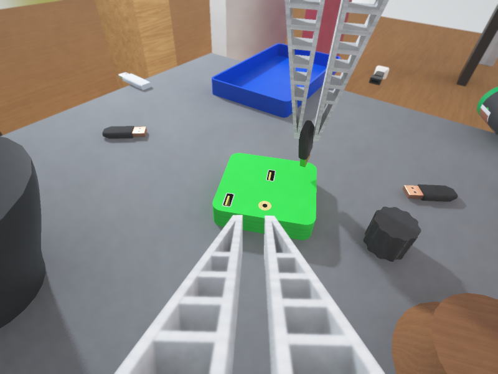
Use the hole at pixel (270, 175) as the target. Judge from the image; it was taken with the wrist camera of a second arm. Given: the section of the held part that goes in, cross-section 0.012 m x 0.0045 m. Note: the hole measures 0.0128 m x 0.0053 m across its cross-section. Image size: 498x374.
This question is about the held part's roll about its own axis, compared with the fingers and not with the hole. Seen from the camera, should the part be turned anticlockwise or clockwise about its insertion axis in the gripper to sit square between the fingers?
Anticlockwise
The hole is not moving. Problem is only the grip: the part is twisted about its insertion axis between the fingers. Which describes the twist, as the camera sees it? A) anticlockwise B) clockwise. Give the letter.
B
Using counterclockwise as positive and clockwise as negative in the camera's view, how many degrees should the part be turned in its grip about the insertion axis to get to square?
+15°
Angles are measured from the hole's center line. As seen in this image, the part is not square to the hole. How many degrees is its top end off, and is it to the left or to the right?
6 degrees, to the left
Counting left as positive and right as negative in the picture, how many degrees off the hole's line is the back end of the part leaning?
6°
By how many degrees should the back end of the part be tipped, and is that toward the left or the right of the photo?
6°, toward the right.
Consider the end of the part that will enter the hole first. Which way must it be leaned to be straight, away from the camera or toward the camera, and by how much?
Toward the camera, 18°
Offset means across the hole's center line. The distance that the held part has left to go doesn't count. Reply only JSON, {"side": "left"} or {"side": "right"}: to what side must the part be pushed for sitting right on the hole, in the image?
{"side": "left"}
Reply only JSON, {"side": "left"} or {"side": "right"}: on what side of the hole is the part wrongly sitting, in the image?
{"side": "right"}
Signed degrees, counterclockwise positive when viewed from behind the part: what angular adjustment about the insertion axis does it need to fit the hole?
+16
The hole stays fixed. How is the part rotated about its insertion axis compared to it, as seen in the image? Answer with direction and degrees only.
clockwise 16 degrees
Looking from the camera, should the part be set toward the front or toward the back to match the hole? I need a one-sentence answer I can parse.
It should be set toward the front.
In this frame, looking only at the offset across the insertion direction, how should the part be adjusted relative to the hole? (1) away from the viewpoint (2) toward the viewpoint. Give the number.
2
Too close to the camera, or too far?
Too far.
